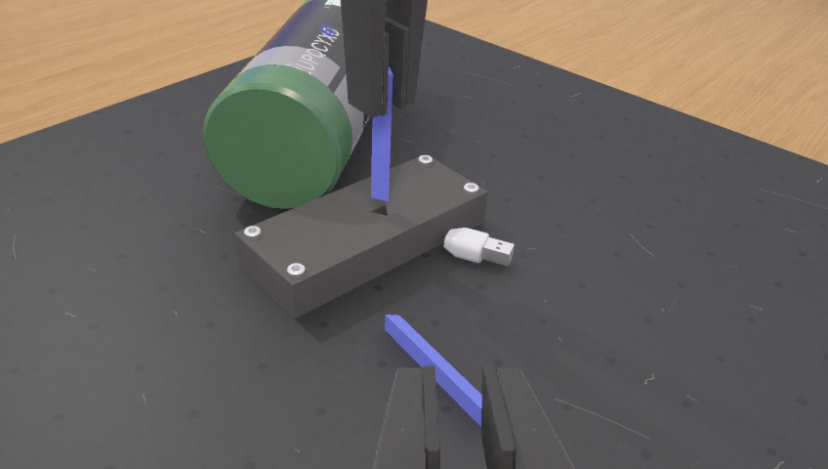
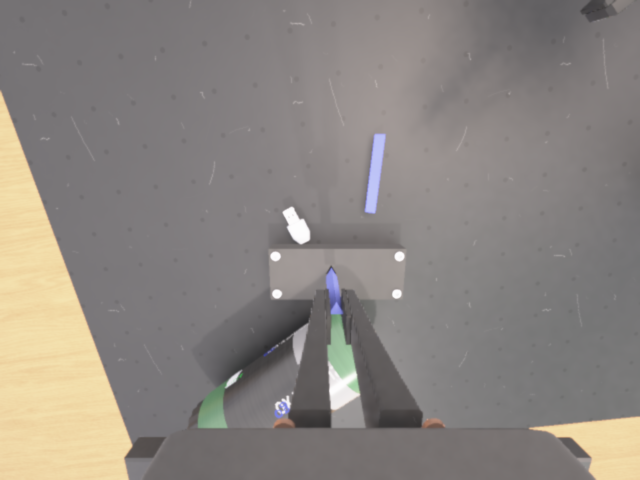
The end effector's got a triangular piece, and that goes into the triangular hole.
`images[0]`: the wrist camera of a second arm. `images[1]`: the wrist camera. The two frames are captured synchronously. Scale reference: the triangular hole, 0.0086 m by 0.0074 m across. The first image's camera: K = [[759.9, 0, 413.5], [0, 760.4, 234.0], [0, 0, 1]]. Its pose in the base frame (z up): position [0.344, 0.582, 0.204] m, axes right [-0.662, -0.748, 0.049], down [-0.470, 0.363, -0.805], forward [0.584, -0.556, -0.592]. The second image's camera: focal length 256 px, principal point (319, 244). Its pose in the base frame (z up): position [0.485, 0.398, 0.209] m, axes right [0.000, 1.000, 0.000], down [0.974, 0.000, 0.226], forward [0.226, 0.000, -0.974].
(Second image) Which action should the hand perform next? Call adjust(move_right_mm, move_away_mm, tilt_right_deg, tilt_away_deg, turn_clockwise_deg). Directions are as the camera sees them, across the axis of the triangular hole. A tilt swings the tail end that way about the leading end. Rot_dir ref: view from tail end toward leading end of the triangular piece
adjust(0.0, 0.1, 0, 0, 0)
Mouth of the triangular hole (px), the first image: (381, 210)
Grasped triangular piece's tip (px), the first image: (381, 196)
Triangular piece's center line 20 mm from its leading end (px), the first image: (382, 156)
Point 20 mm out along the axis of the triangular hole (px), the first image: (382, 171)
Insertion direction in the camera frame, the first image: [-0.05, 0.80, 0.59]
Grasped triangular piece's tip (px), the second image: (331, 273)
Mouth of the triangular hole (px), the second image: (331, 270)
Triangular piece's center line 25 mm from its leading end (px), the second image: (333, 286)
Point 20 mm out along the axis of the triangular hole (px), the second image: (332, 280)
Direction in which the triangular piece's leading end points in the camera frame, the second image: [0.00, -0.23, 0.97]
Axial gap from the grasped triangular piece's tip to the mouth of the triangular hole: 7.4 mm
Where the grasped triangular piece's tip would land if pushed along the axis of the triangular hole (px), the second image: (331, 270)
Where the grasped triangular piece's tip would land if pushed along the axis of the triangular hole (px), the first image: (381, 210)
